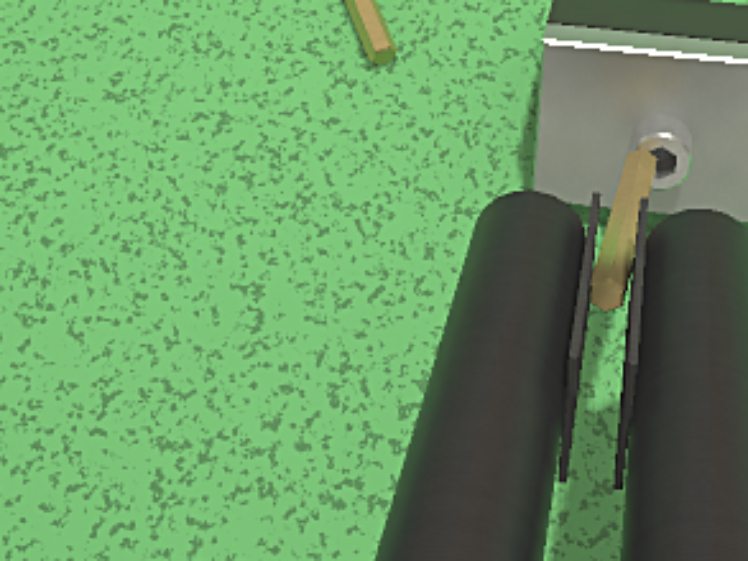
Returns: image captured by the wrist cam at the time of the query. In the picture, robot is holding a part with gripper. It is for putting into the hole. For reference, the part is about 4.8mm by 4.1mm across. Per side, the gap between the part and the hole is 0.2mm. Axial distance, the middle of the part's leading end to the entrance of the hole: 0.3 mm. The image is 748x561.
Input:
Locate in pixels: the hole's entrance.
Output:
[660, 163]

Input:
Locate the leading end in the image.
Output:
[641, 162]

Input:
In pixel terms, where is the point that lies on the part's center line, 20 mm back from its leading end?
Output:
[624, 229]

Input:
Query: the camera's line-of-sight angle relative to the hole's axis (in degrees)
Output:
26

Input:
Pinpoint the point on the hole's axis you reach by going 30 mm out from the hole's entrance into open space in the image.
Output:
[654, 271]

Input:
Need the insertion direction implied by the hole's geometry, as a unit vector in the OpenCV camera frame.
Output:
[0.08, -0.45, 0.89]

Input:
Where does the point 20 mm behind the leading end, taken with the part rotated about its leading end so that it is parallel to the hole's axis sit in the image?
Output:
[636, 231]

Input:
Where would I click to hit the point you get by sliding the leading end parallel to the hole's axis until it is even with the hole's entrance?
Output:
[641, 161]

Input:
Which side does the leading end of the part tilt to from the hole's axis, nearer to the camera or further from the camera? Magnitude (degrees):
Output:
0°

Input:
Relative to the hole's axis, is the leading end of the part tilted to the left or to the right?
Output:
right
